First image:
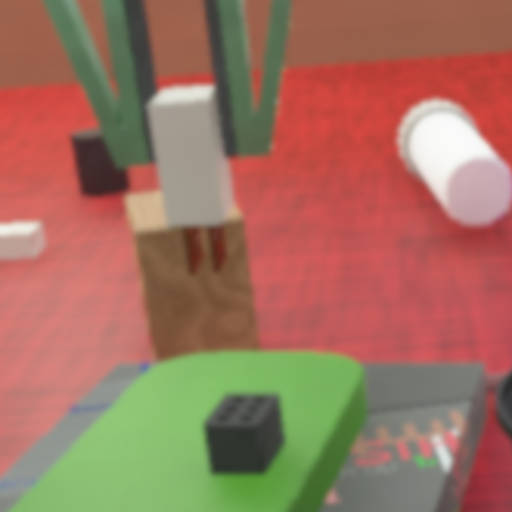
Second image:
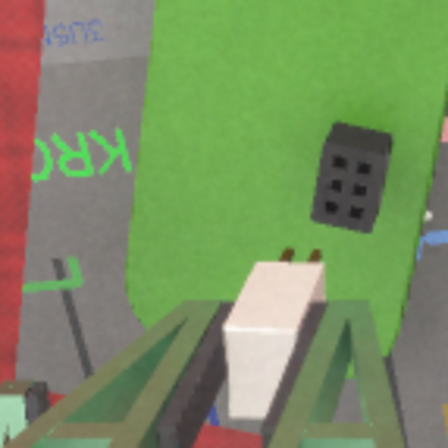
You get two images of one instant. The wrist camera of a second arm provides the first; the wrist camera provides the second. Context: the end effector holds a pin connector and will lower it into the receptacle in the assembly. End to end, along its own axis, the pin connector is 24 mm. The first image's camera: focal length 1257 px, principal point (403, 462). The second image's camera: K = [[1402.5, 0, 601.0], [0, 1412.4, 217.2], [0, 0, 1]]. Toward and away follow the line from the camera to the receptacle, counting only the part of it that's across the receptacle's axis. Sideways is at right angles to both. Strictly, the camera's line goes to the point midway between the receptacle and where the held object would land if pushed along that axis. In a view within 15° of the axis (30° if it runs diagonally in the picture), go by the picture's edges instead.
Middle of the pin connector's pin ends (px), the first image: (208, 266)
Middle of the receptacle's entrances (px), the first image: (241, 408)
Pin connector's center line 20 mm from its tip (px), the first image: (188, 126)
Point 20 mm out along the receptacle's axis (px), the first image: (224, 284)
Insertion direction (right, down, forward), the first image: [0.07, 0.90, 0.43]
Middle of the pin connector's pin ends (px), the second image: (304, 277)
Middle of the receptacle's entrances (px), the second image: (347, 188)
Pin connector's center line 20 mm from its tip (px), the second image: (270, 355)
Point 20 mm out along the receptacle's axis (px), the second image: (321, 249)
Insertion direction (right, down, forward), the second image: [0.00, -0.41, 0.91]
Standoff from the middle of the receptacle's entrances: 24 mm
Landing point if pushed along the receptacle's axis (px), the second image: (336, 202)
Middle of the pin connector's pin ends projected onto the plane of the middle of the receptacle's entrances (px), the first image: (229, 414)
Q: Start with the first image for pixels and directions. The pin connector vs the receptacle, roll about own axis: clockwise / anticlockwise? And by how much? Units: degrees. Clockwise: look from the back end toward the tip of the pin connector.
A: Anticlockwise, 11°
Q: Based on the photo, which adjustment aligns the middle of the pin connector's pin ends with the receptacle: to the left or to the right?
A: Right
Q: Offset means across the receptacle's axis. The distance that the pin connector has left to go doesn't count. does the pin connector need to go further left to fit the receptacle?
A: no
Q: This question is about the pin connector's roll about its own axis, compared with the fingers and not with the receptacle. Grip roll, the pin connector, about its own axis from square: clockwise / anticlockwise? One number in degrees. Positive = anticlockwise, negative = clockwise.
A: -3
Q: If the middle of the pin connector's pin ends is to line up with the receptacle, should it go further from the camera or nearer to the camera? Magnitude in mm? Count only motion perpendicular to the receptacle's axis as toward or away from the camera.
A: Further, 2 mm
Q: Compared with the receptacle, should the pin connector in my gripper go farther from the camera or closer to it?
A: It should go farther from the camera.
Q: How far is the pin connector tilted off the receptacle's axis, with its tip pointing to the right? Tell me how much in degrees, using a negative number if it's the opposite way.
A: 0
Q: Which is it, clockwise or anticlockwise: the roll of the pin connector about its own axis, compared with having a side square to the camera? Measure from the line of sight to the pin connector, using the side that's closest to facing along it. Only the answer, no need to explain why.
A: Clockwise
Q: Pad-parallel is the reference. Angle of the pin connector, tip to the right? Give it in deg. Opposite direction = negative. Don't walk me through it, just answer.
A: 0
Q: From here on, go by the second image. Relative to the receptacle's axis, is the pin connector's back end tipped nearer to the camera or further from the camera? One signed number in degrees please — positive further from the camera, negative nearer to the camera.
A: 0
